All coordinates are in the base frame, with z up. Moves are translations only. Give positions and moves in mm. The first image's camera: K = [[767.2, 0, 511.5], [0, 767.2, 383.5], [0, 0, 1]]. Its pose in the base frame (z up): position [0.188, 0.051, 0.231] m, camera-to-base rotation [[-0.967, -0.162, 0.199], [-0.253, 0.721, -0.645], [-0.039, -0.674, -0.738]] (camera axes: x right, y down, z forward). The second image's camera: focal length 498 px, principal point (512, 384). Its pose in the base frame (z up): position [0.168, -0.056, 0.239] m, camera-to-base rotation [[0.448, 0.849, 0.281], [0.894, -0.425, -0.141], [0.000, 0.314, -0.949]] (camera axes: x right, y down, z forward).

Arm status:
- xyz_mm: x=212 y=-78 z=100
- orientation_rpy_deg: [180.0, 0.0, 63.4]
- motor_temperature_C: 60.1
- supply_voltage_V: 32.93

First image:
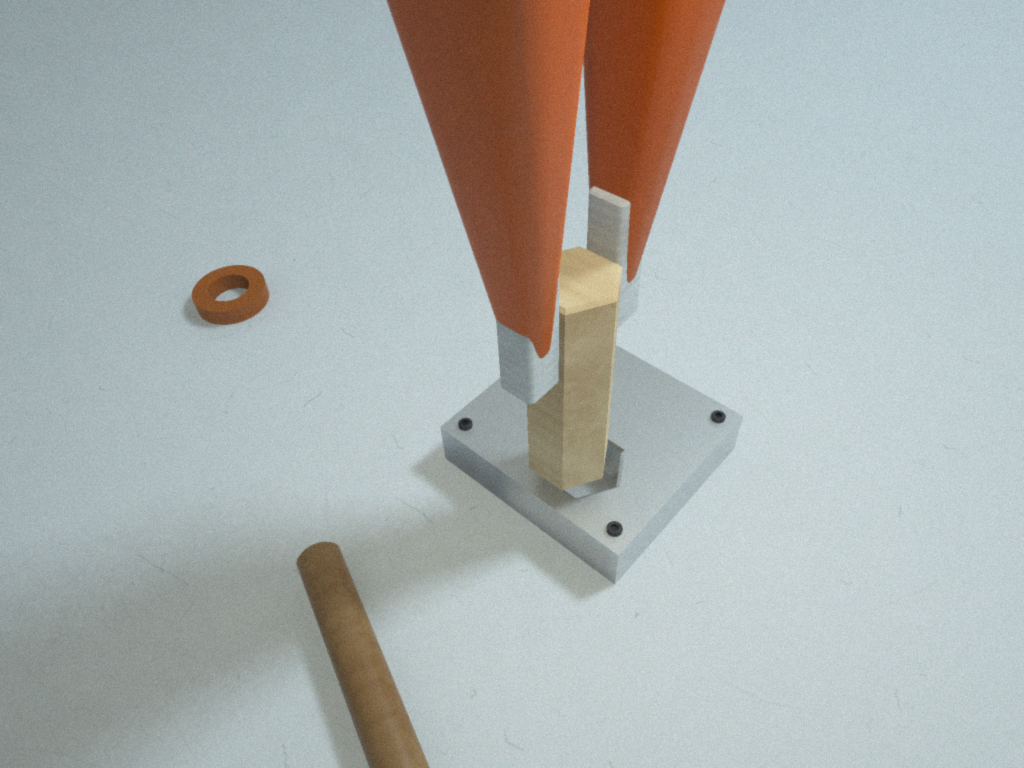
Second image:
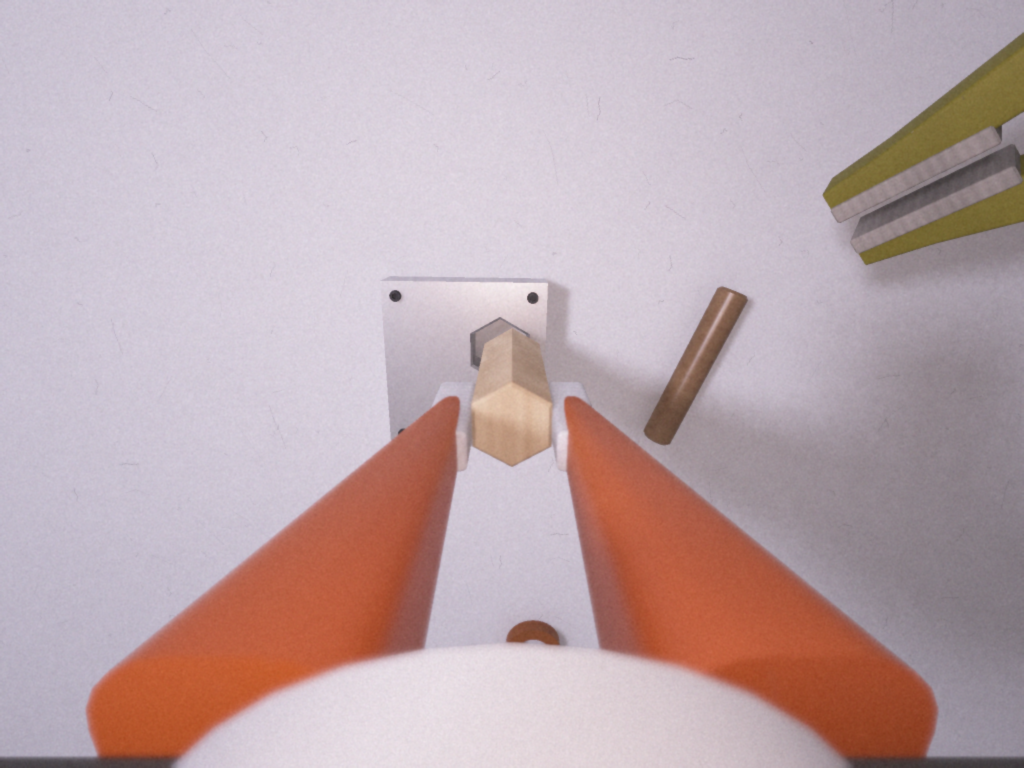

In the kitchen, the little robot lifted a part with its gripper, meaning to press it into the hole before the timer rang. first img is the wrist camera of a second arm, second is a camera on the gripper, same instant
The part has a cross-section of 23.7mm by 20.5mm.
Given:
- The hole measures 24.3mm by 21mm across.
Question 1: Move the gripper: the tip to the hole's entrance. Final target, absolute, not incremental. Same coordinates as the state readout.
x=208 y=-82 z=95
